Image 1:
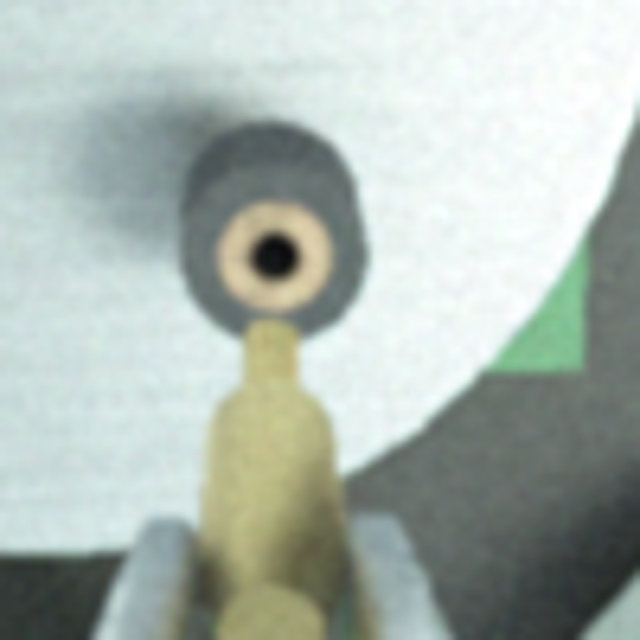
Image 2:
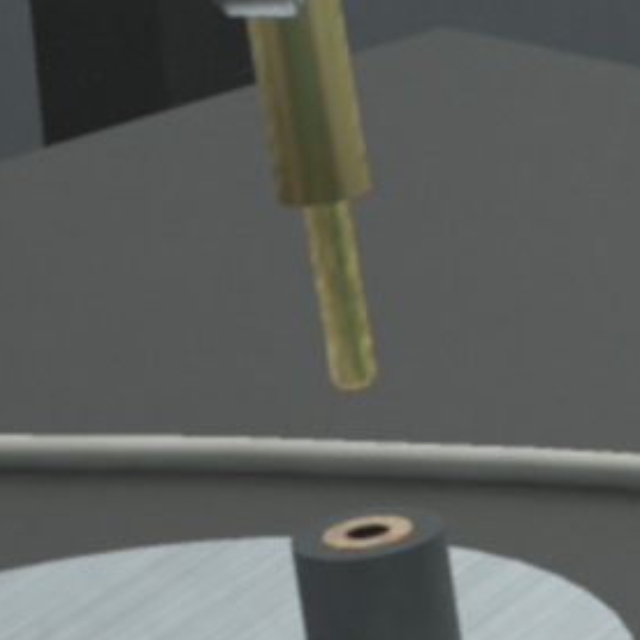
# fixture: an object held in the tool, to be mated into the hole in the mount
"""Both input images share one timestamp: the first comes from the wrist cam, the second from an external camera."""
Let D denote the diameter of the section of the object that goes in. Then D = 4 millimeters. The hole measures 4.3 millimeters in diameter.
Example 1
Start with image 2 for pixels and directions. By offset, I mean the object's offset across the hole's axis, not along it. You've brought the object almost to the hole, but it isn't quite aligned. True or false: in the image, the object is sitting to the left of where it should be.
False
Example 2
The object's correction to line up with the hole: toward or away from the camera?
Away
